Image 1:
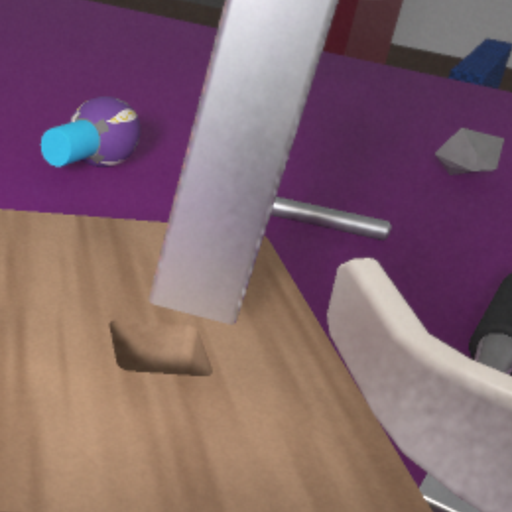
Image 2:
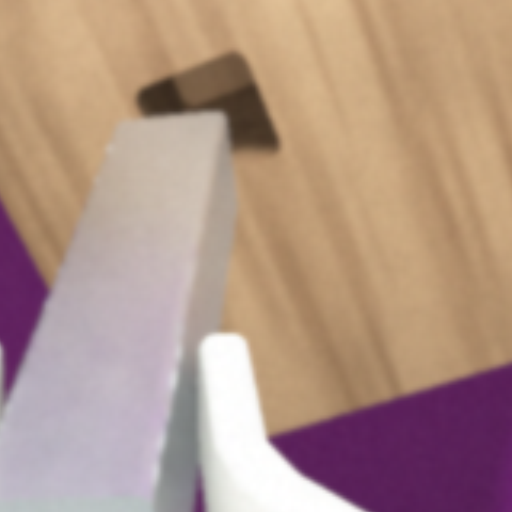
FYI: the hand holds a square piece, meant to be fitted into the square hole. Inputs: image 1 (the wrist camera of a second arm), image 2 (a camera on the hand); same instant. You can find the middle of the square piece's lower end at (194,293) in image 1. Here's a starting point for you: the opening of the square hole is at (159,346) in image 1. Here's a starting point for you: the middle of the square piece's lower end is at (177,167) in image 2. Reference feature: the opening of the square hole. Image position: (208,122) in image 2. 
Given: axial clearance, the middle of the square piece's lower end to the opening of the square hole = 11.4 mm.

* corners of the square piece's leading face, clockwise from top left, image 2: (114,121), (225,110), (238,212), (132,221)
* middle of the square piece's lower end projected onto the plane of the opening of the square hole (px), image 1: (183,346)
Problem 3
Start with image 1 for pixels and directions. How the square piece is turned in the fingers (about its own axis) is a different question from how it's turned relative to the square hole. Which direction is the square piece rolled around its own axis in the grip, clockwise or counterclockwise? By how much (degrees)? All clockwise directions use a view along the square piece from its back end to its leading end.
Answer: 10° counterclockwise
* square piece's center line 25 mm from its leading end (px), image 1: (231,166)
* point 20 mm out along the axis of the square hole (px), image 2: (204,177)
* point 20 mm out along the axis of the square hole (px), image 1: (178,250)
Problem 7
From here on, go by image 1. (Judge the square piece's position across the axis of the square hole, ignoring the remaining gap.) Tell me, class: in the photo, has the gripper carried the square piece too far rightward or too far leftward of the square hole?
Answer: It has carried it too far rightward.
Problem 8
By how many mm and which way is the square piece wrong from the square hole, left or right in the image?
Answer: 4.3 mm right
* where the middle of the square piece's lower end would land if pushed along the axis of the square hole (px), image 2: (181,137)
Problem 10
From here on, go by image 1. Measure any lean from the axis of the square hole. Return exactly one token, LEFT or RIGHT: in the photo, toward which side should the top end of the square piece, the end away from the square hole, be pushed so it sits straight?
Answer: LEFT
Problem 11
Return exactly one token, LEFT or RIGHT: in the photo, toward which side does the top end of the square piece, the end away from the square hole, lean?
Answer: RIGHT
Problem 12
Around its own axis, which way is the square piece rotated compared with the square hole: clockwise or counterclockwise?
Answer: clockwise
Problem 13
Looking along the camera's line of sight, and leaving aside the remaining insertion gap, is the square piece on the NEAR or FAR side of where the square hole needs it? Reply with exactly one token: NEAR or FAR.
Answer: FAR
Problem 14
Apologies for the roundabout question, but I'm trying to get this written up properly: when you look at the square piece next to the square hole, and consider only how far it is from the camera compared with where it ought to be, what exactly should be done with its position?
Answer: Move it closer to the camera
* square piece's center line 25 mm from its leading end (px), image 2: (155,252)
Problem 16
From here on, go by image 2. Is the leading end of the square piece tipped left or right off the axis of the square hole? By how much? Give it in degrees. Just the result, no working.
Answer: 3° right
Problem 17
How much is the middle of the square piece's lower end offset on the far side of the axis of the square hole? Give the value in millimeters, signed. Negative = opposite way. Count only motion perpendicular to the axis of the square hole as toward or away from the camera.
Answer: 2.7
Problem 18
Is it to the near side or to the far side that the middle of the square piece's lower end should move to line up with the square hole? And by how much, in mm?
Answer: 2.7 mm to the near side
